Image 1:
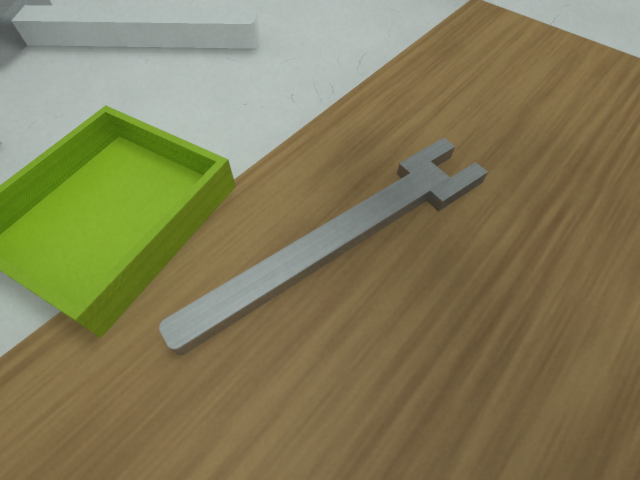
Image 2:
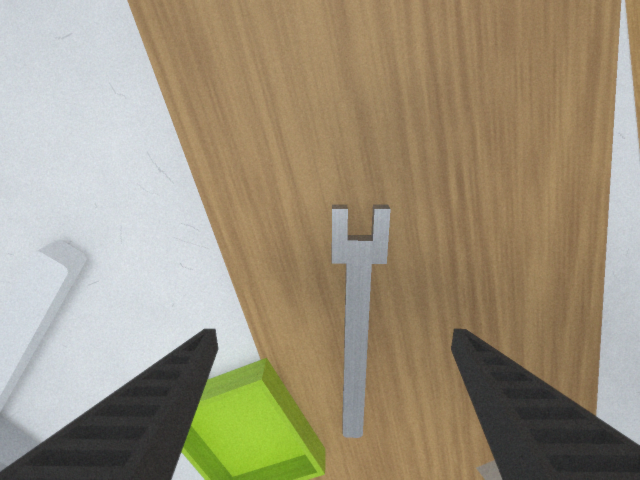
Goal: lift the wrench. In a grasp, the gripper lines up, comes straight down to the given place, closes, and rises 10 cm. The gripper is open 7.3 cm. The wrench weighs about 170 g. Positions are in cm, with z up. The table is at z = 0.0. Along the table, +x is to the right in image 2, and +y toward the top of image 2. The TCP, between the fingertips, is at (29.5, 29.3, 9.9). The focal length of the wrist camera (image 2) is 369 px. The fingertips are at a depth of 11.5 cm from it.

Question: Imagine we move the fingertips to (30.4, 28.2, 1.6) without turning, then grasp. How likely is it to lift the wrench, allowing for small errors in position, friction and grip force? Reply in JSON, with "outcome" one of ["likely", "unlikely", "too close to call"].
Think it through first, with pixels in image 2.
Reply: Open fingertips: (279, 257) and (417, 257)
Their height above the table: 1.6 cm
Way in: clear.
Between the pads: nothing. They close 0.8 cm short of it.
Answer: {"outcome": "unlikely"}

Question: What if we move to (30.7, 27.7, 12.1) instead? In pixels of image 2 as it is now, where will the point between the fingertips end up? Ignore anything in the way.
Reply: (376, 436)

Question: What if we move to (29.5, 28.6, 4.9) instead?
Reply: (332, 280)

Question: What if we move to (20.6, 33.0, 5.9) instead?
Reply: (99, 187)

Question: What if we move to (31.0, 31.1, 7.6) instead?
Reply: (376, 253)

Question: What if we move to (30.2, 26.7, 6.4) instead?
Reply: (347, 336)

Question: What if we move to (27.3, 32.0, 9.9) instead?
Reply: (256, 258)

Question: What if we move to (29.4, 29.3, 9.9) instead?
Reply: (327, 338)

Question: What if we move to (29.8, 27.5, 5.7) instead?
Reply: (337, 311)
